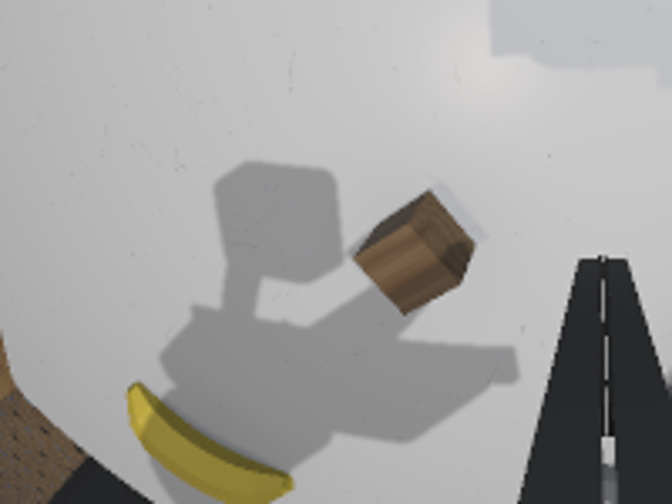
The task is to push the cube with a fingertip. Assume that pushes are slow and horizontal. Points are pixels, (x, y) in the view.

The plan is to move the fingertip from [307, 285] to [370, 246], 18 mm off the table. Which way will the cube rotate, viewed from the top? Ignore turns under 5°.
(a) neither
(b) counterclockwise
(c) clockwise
c
